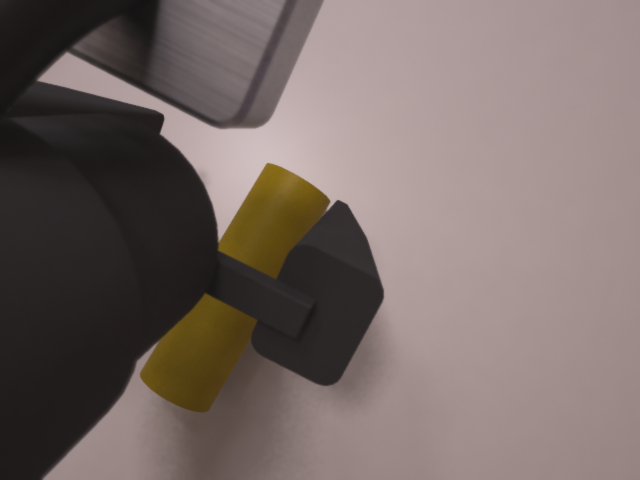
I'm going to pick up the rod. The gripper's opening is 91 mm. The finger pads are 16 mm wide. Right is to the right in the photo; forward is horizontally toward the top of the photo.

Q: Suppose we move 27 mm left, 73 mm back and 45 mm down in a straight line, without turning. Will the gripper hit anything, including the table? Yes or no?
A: No
